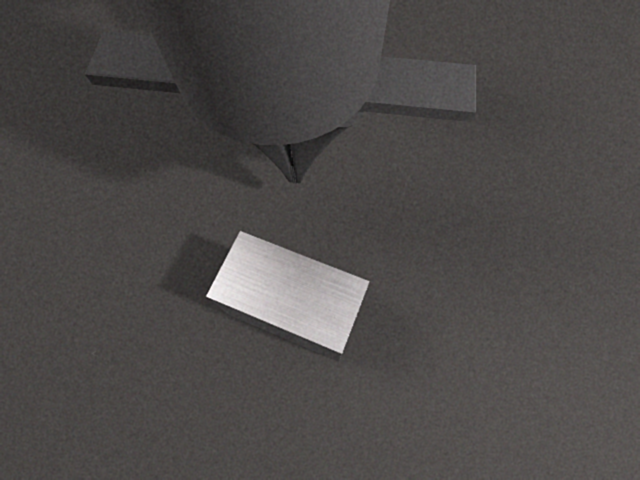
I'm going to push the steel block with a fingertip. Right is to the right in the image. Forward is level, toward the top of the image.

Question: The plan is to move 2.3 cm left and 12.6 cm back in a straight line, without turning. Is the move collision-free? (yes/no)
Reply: no
